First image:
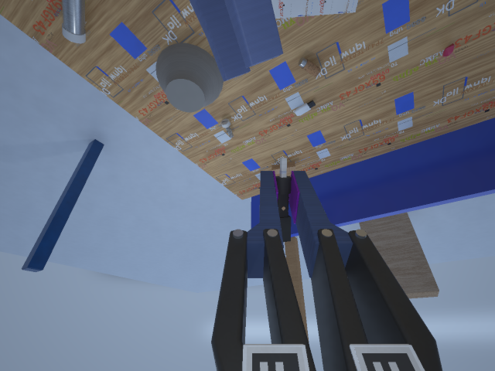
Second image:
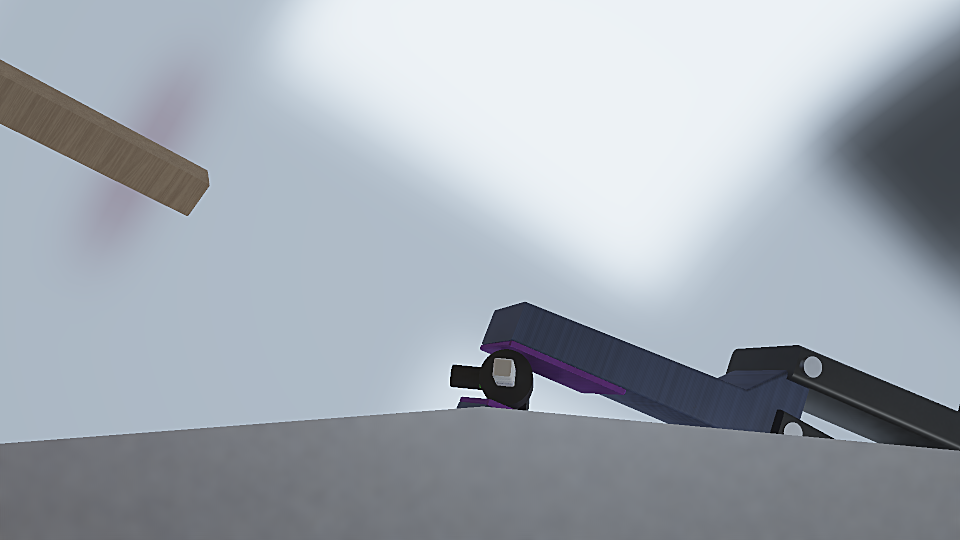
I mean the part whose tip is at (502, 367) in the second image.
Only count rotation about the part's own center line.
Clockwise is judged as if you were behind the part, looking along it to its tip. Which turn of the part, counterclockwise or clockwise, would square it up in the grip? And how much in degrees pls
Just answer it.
15 degrees counterclockwise

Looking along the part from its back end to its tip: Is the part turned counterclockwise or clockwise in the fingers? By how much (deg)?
15 degrees clockwise
